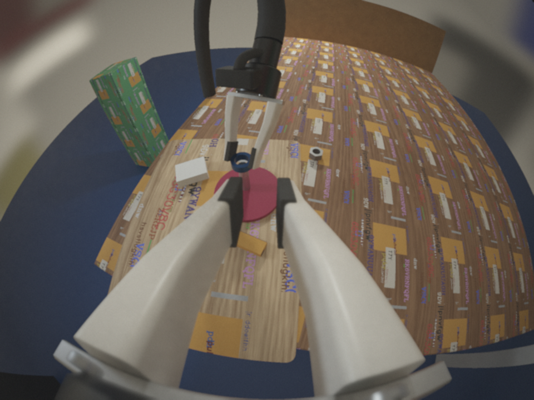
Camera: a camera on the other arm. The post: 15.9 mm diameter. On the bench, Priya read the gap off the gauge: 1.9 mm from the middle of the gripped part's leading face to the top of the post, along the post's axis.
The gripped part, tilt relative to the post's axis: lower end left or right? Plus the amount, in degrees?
0°
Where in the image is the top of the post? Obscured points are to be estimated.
(242, 165)
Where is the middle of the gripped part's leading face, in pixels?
(242, 164)
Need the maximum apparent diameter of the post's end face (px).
10 px
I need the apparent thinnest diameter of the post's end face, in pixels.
7 px
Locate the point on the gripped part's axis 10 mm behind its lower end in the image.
(241, 160)
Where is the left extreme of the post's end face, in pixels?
(237, 166)
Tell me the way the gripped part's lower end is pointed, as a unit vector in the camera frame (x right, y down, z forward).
[0.03, 0.55, 0.83]
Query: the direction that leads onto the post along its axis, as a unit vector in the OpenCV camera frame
[0.03, 0.55, 0.83]
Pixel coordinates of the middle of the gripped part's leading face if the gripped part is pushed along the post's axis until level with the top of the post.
(242, 165)
